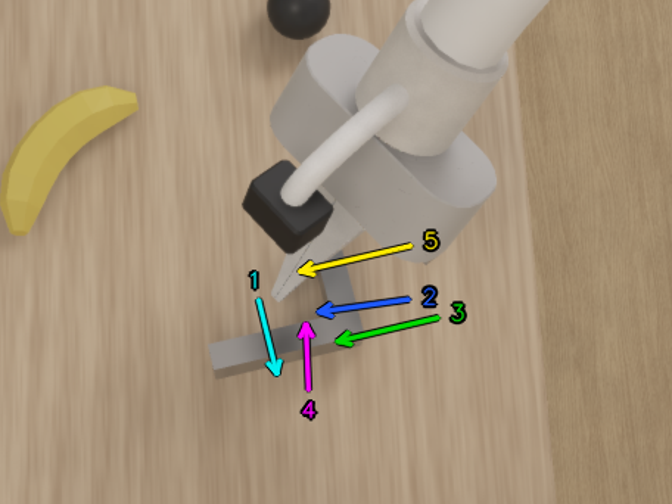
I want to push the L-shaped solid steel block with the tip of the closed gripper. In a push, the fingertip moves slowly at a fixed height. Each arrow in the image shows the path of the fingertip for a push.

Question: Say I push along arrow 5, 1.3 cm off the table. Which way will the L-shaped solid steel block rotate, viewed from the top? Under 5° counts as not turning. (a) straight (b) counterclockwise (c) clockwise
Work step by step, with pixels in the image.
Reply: The push goes from (410, 245) to (300, 271).
In the image, it goes mostly left.
The center of mass is at (304, 313).
The push's line passes above the center of mass.
Pushing left, above the center of mass, turns it counterclockwise.
Answer: b
